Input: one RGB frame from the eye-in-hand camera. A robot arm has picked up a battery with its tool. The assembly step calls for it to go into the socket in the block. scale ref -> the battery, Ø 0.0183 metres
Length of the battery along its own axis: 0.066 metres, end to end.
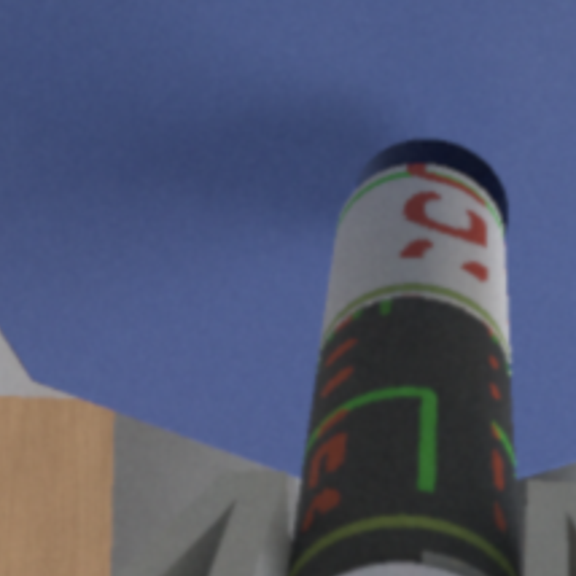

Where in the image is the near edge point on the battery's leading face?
(432, 164)
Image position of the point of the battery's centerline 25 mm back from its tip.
(414, 360)
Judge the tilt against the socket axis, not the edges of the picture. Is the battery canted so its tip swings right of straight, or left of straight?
Left
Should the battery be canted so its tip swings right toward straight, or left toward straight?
Right
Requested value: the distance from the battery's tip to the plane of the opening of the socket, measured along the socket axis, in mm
17.6
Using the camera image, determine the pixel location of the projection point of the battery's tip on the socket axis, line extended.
(418, 282)
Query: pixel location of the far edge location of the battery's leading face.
(408, 309)
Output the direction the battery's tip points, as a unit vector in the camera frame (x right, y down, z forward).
[-0.04, -0.53, 0.84]
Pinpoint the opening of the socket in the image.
(429, 211)
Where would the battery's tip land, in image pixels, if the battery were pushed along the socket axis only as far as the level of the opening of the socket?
(431, 170)
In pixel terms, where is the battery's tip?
(420, 239)
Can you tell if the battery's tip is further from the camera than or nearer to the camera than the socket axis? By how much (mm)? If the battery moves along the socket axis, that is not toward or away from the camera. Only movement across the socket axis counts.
5.4 mm nearer
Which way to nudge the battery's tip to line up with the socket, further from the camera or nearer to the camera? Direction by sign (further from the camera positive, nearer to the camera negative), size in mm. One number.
5.4
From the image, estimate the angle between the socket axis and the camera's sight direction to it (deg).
27
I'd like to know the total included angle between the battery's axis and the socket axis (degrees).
3
